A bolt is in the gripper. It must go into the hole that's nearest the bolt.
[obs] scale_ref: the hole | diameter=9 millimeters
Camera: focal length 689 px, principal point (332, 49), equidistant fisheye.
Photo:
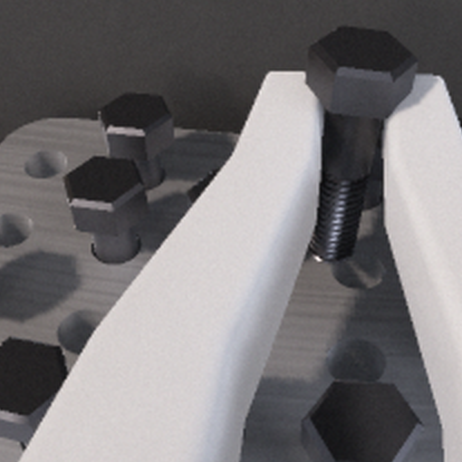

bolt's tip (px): (329, 247)
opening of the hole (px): (358, 269)
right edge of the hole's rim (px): (384, 271)
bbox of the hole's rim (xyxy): [331, 250, 384, 289]
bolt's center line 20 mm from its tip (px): (347, 151)
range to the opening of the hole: 11.9 cm
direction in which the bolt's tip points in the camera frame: [-0.12, 0.86, 0.49]
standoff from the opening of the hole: 7 mm
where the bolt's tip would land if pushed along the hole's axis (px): (327, 275)

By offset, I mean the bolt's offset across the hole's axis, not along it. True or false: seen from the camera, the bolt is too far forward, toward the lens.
True

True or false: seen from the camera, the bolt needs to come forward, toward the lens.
False

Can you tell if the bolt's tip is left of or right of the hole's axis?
left

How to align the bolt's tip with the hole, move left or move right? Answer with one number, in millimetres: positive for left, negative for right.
-5

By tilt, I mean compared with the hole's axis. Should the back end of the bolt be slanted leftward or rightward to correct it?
It should be slanted leftward.

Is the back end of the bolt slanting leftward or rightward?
It slants rightward.
